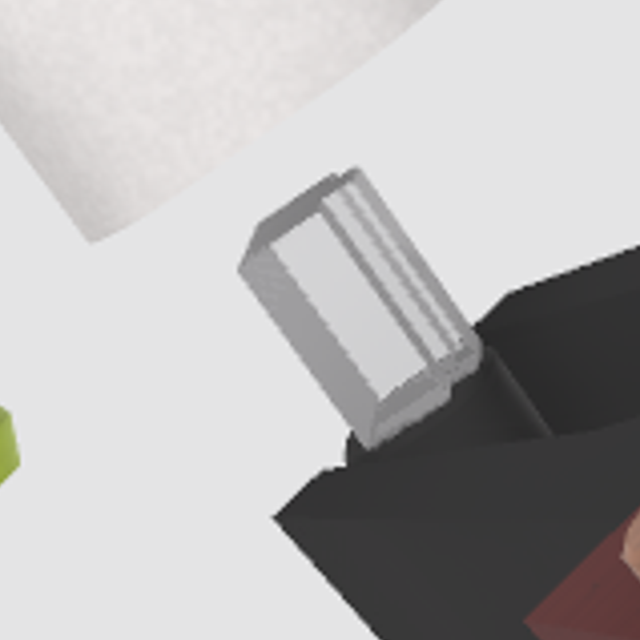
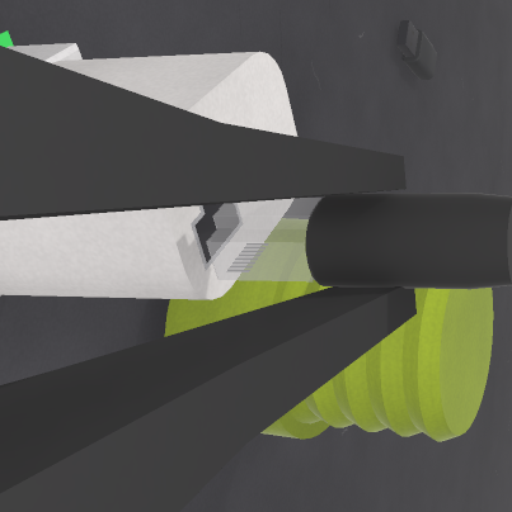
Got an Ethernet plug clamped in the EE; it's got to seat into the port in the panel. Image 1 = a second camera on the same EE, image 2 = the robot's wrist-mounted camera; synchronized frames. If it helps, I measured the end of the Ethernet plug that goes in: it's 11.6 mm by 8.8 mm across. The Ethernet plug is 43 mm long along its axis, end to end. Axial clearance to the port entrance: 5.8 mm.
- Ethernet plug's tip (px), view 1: x=286, y=218
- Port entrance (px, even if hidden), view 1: x=223, y=139
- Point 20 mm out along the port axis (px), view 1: x=390, y=374
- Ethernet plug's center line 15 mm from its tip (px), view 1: x=414, y=399
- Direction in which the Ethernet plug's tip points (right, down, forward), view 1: [-0.58, -0.77, -0.26]
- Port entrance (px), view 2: x=218, y=223
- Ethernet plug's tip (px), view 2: x=228, y=238
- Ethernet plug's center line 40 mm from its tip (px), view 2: x=494, y=240
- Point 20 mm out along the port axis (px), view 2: x=337, y=224
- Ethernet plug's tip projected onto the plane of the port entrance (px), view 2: x=193, y=238
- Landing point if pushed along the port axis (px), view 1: x=234, y=146

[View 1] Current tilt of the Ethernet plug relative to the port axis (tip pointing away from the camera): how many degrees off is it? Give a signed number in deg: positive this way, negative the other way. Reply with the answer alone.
0

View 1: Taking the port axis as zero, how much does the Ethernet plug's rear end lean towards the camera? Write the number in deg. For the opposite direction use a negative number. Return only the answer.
0

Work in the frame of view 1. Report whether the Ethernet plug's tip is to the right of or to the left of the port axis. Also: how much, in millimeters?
0 mm

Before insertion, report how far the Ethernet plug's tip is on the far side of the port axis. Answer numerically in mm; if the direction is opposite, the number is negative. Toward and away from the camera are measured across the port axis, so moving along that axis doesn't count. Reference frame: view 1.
-7

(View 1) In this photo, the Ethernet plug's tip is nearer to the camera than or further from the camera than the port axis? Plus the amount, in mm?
Nearer, 7 mm
